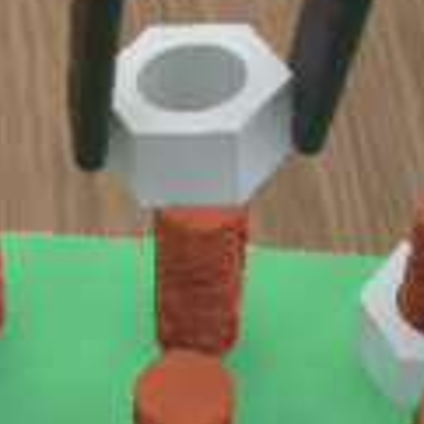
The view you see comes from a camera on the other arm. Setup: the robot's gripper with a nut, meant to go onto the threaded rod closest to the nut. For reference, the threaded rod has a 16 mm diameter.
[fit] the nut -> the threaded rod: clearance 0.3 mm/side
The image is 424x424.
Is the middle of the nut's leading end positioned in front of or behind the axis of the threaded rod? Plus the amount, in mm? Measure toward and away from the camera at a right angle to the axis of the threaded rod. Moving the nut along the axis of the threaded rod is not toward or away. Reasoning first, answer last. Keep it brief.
Lower end at (197,151), threaded rod at (202,195)
Gap along the axis ≈ 13.9 mm
Pushed straight on, it lands at (194,213)
Its miss has a component of 18.4 px toward the viewer
Scale that way ≈ 4.68 px/mm
Offset = 18.4 / 4.68 = 3.9 mm
Answer: 3.9 mm in front
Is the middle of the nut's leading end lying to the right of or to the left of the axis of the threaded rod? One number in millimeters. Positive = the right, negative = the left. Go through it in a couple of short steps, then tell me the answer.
Lower end at (197,151), threaded rod at (202,195)
Gap along the axis ≈ 13.9 mm
Pushed straight on, it lands at (194,213)
Its miss has a component of 7.1 px to the left
Scale that way ≈ 6.15 px/mm
Offset = 7.1 / 6.15 = 1.2 mm
Answer: -1.2
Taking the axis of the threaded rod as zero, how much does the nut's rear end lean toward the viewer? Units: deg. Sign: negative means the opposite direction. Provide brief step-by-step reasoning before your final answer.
Lower end at (197,151)
10 mm back along its center line: (193,97)
If it were straight, that would be at (200,103)
The difference has a component of 6.4 px away from the viewer
At about 4.89 px/mm, that's 6.4 / 4.89 = 1.3 mm
Its rear end leans asin(1.3 / 10) = 7° that way, so its lower end points toward the viewer
Answer: -7
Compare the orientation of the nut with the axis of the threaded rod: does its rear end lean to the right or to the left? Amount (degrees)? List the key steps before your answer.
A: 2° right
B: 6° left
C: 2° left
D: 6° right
Lower end at (197,151)
10 mm back along its center line: (193,97)
If it were straight, that would be at (200,103)
The difference has a component of 7.1 px to the left
At about 6.72 px/mm, that's 7.1 / 6.72 = 1.1 mm
Its rear end leans asin(1.1 / 10) = 6° that way, so its lower end points to the right
Answer: B
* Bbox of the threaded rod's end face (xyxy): [158, 161, 247, 229]
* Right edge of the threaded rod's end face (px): (247,196)
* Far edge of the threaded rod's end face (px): (204,161)
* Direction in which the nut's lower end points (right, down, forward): [0.11, 0.60, 0.79]
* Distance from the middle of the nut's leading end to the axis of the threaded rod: 4.1 mm
